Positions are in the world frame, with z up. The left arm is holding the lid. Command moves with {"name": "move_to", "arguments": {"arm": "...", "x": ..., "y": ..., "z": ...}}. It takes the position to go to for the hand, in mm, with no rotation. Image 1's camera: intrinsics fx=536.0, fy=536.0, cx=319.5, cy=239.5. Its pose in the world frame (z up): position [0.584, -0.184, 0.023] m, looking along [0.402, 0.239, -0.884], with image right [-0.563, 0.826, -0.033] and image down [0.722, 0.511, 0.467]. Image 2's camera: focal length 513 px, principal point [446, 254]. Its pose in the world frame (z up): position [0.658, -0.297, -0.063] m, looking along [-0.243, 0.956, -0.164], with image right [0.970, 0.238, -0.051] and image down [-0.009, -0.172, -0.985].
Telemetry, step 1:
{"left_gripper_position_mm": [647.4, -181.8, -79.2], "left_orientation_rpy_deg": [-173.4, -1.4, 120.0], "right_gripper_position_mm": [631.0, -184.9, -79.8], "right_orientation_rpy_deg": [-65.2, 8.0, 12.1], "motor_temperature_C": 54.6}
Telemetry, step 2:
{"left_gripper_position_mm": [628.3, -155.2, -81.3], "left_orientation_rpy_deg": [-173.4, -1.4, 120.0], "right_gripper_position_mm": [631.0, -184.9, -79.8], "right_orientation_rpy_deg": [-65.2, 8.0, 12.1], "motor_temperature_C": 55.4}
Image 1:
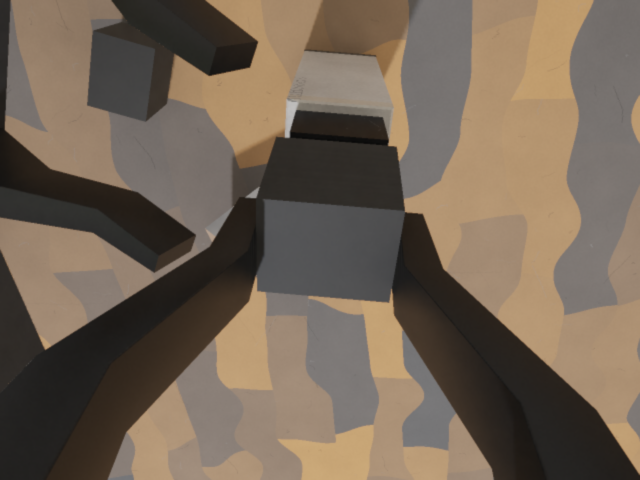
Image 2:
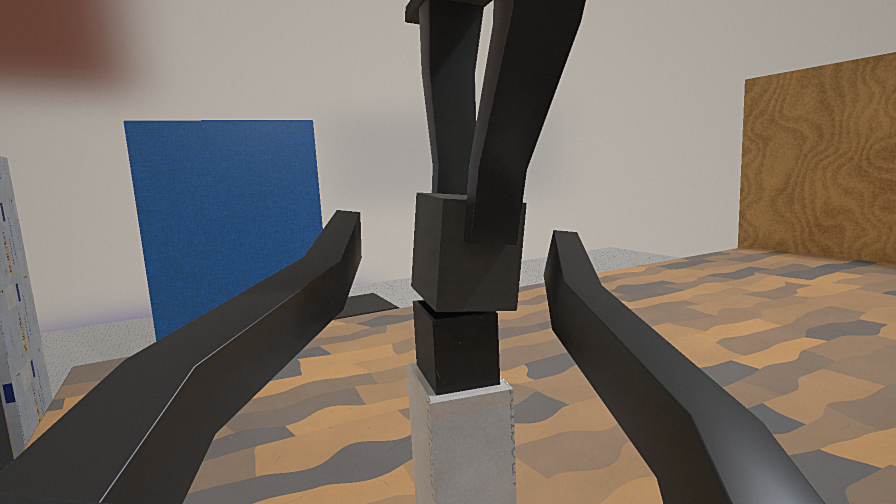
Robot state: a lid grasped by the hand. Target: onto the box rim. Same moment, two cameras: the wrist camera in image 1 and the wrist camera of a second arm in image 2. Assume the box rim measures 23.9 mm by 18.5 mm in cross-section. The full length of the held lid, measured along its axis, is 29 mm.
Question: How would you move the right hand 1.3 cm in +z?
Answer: {"name": "move_to", "arguments": {"arm": "right", "x": 631.0, "y": -184.9, "z": -66.8}}
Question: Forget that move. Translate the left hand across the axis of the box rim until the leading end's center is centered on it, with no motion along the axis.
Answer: {"name": "move_to", "arguments": {"arm": "left", "x": 626.0, "y": -155.9, "z": -81.3}}
